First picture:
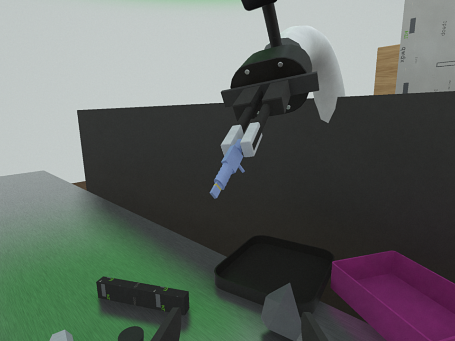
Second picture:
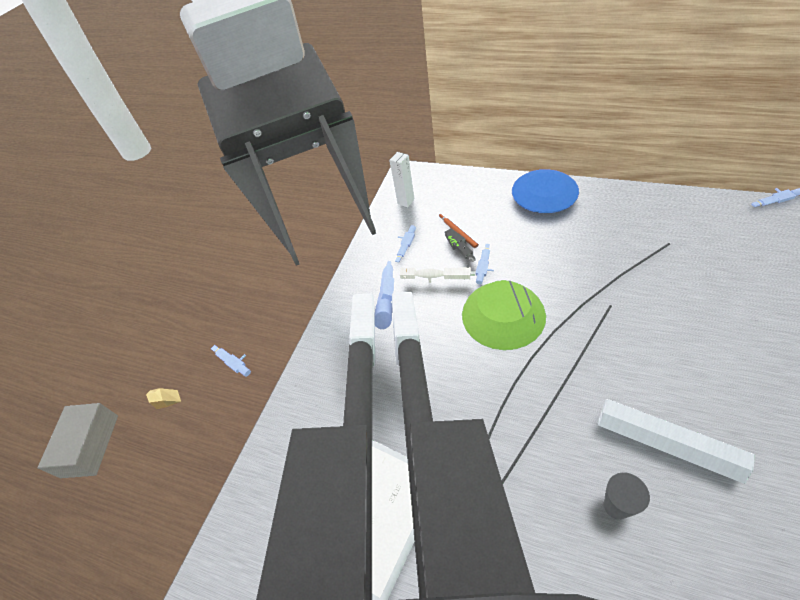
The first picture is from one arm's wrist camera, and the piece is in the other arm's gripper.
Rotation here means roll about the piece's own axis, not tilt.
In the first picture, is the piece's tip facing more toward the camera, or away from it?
Toward

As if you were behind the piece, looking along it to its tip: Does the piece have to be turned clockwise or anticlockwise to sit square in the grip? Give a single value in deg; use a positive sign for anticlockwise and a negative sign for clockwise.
19
